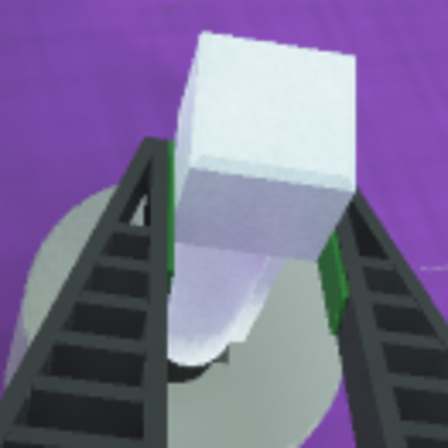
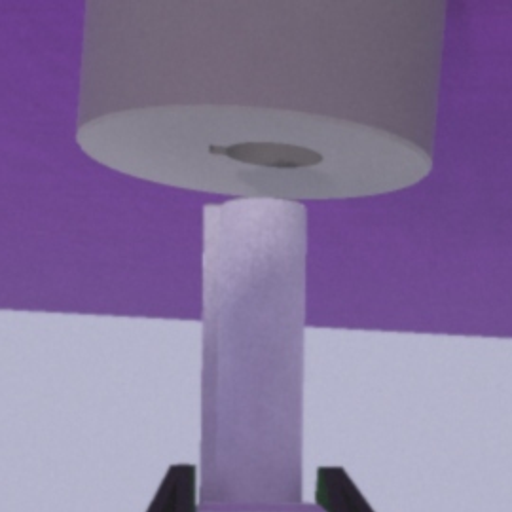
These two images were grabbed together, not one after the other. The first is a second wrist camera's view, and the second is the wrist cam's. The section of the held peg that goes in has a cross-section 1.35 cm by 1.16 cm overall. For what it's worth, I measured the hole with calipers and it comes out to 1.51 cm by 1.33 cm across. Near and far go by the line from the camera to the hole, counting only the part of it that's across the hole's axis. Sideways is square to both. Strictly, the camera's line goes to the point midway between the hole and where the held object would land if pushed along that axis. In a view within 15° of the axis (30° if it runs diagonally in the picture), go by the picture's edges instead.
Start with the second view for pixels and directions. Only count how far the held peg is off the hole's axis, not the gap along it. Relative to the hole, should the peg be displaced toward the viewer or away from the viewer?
Away from the viewer

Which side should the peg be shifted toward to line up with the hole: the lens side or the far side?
the far side

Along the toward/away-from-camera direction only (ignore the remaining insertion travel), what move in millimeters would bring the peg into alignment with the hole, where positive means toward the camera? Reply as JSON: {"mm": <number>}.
{"mm": -1.2}

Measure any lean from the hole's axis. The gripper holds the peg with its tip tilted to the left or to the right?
The tip is tilted to the left.

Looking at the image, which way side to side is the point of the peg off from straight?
Left

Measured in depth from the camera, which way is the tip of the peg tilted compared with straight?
Away from the camera

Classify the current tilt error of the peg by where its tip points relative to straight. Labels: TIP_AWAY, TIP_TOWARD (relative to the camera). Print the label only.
TIP_AWAY

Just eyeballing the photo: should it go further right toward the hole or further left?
It should go further right.

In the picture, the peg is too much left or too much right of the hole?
Too much left
